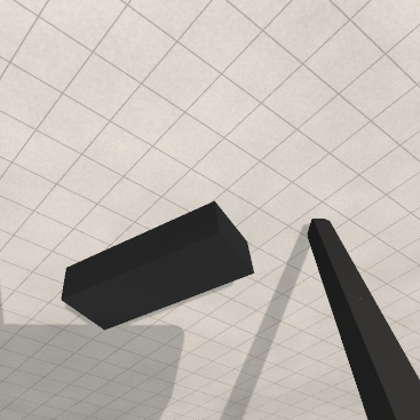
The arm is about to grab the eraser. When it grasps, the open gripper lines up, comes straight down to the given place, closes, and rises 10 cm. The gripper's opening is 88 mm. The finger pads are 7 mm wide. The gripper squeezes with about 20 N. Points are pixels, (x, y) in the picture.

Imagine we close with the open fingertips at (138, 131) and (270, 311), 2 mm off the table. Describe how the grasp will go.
It's held firmly, and lifts cleanly.
